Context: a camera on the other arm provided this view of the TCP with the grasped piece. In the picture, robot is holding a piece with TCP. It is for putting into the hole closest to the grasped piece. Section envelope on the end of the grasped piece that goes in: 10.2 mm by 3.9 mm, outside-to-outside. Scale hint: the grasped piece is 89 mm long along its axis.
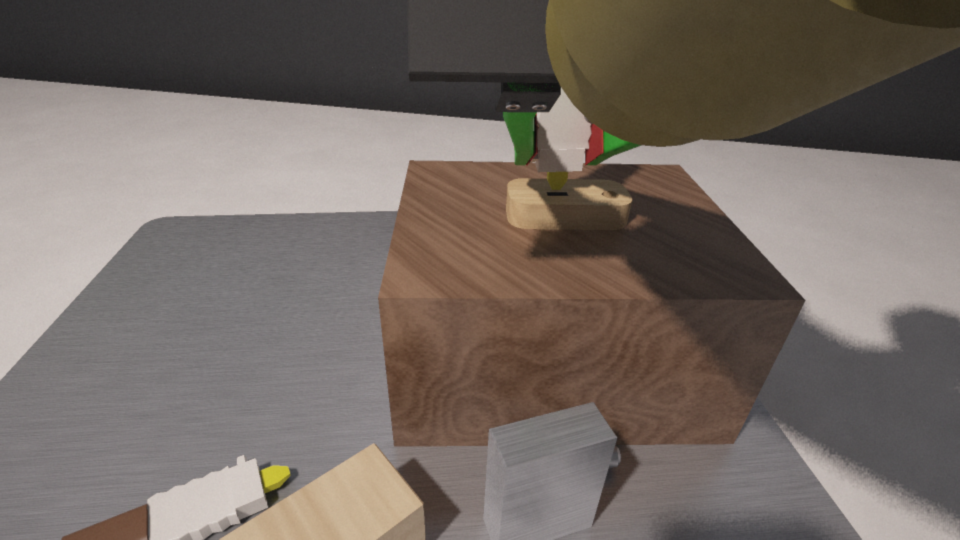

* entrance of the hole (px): (557, 193)
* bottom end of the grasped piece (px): (555, 189)
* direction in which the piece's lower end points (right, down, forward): [0.00, 0.78, 0.62]
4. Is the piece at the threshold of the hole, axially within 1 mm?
yes
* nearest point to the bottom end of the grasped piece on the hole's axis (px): (557, 192)
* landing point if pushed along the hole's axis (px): (555, 190)
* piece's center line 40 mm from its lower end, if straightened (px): (565, 113)
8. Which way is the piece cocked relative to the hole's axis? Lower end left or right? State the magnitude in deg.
right, 0.7°
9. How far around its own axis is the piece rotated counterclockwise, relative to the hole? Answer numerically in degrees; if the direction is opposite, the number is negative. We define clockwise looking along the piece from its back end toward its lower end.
2.4
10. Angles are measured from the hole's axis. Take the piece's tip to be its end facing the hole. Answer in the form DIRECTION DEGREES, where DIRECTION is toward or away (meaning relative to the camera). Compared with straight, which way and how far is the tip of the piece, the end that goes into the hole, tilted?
away 4.7
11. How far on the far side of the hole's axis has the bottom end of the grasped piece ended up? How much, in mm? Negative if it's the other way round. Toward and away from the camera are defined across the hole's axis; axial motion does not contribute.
3.7
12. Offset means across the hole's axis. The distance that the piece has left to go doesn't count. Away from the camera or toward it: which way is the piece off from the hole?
away
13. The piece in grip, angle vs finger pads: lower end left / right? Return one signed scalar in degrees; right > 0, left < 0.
1.8
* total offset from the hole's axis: 3.9 mm
